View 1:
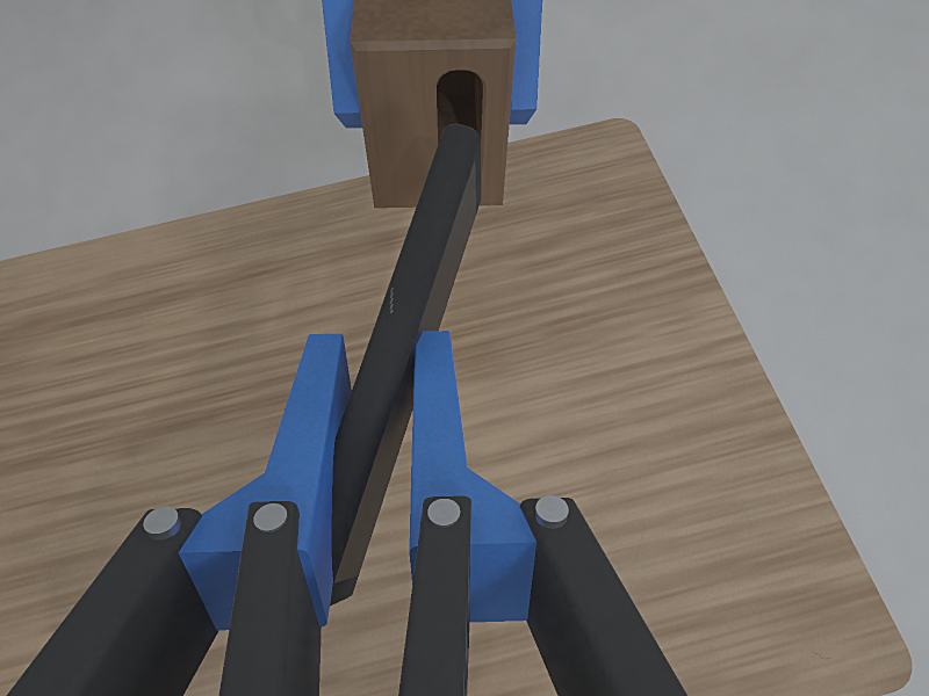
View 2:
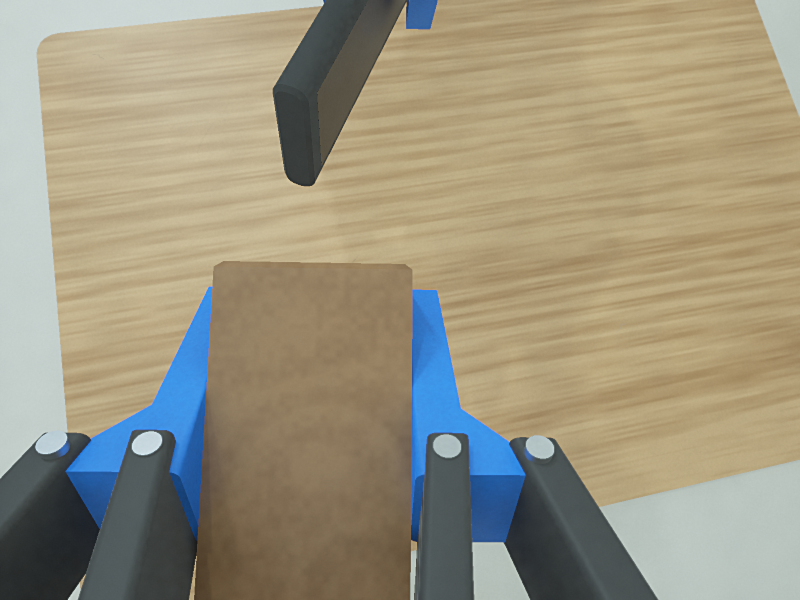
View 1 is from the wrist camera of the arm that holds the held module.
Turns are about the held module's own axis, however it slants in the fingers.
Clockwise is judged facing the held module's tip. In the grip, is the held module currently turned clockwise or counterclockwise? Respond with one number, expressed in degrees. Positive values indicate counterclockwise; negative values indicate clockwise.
-3
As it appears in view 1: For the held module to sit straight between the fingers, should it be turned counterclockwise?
No
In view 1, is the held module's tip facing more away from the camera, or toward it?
Away
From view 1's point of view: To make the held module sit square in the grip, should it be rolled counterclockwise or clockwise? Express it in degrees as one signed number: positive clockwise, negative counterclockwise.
3
